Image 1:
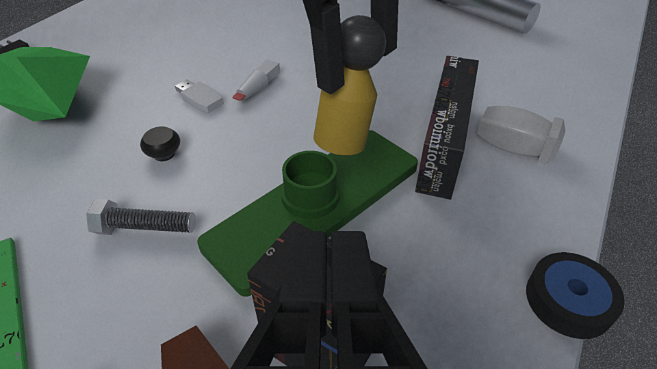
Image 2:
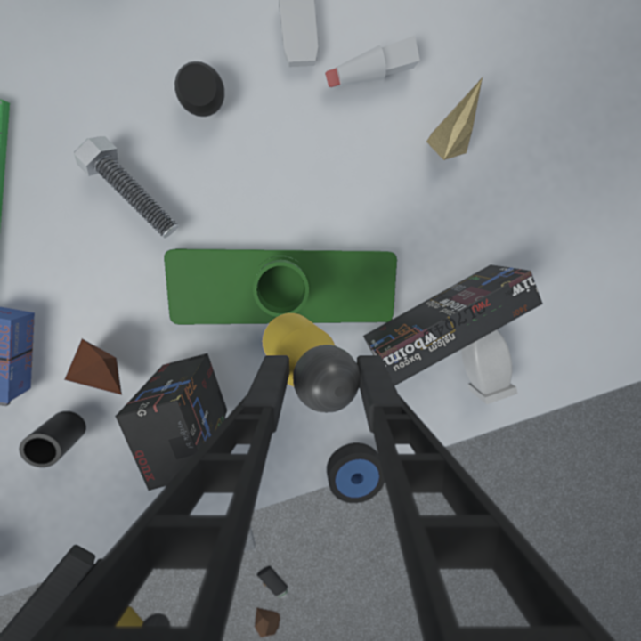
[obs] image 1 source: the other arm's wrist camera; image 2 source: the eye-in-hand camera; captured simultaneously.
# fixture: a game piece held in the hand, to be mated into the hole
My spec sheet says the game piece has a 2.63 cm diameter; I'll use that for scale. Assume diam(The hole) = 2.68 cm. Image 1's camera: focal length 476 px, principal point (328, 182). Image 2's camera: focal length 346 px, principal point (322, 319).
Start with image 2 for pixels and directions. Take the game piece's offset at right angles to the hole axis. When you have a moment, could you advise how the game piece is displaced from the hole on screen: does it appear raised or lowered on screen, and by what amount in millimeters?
Lowered, 19.5 mm

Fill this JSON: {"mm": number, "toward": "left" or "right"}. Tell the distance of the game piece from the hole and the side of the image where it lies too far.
{"mm": 3.5, "toward": "right"}

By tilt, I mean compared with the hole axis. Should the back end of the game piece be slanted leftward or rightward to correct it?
It should be slanted leftward.

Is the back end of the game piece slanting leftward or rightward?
It slants rightward.

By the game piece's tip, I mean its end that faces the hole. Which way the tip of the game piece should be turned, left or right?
It should be turned to the right.
